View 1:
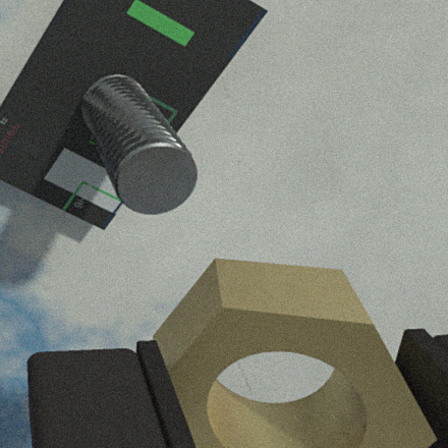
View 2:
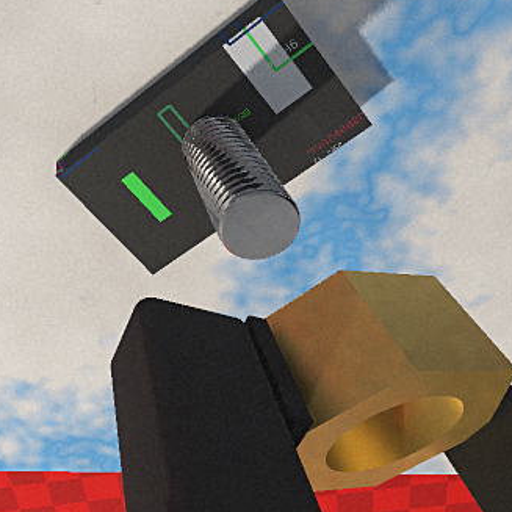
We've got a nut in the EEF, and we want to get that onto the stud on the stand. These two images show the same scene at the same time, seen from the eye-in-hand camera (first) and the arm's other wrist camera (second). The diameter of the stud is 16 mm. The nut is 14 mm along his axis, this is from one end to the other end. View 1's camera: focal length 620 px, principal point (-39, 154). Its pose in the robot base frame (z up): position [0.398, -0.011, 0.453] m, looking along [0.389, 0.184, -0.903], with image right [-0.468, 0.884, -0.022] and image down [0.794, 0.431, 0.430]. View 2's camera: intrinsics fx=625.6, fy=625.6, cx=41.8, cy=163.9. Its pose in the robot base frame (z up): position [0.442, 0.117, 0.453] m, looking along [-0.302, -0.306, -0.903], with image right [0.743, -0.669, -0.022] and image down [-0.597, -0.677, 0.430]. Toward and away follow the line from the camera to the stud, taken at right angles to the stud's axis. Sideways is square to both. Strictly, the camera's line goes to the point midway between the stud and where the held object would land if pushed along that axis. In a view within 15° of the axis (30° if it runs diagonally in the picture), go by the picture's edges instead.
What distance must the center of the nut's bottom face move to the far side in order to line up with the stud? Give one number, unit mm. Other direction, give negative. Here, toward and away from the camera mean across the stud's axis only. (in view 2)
7.5
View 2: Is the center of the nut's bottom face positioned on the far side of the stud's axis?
no
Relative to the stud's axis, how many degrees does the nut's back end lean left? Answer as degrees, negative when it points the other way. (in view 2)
-3
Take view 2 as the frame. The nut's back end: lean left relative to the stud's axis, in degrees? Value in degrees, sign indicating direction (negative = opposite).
-3
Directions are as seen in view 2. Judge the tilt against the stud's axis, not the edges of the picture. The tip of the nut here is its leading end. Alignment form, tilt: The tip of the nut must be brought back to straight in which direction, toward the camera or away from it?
The tip must be brought back 19° away from the camera.
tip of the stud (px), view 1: (156, 180)
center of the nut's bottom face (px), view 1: (267, 349)
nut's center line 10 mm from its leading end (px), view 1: (279, 395)
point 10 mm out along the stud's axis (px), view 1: (171, 207)
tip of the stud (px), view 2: (260, 227)
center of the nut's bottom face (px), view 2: (329, 337)
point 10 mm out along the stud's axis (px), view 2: (276, 257)
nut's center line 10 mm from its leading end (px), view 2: (374, 407)
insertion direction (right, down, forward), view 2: [0.02, -0.43, 0.90]
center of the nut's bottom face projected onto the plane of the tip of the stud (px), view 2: (247, 196)
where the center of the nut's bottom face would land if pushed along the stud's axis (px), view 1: (181, 205)
